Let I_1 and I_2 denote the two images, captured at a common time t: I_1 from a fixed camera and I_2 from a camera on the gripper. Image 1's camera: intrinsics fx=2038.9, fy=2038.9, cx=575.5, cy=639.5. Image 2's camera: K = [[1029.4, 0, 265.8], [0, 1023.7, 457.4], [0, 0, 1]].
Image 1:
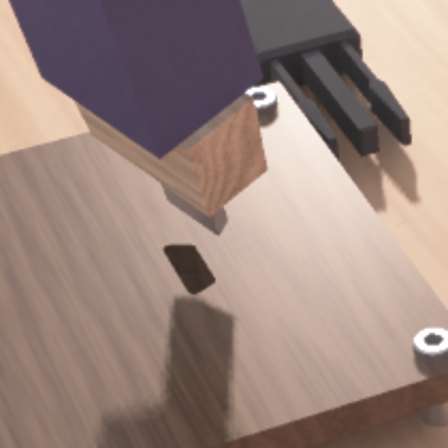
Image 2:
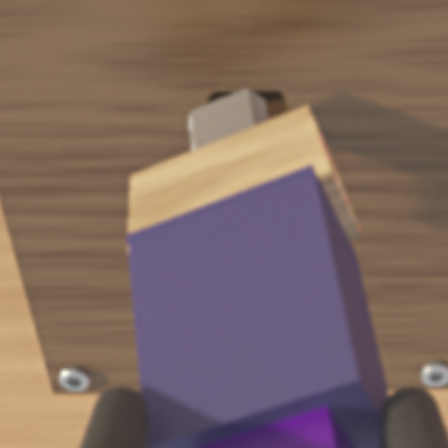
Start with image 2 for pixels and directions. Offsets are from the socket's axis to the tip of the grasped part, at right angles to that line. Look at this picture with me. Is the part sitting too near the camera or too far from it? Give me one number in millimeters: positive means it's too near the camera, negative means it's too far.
+3 mm
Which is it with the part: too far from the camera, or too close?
Too close to the camera, 3 mm.
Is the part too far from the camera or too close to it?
Too close to the camera, by 3 mm.
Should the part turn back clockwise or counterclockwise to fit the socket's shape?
clockwise
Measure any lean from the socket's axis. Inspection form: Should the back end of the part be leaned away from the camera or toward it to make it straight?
The back end should be leaned 9° toward the camera.
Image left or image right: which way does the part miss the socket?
Image left
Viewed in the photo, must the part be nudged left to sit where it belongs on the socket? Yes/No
No
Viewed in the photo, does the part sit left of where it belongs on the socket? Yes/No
Yes
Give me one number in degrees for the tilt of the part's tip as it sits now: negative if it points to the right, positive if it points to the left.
+9°
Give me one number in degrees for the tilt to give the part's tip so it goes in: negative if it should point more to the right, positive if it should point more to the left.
-9°
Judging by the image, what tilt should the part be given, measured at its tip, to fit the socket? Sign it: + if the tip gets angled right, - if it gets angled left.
9°
